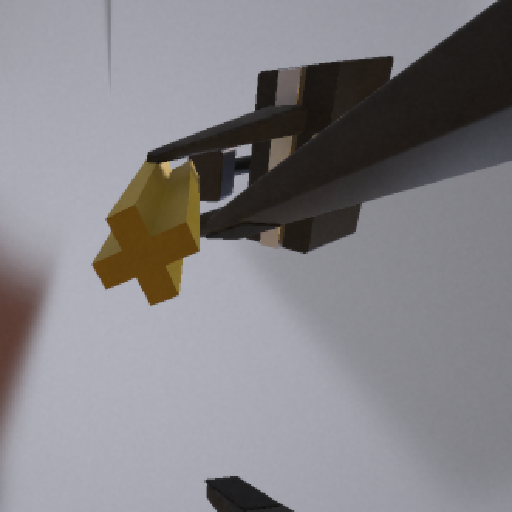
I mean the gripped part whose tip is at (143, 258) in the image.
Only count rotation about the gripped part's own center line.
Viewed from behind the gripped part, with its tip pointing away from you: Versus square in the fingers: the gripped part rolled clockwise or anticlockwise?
clockwise
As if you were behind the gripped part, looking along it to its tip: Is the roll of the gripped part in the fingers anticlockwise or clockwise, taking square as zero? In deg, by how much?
23.8° clockwise
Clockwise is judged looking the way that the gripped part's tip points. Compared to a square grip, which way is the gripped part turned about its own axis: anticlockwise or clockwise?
clockwise
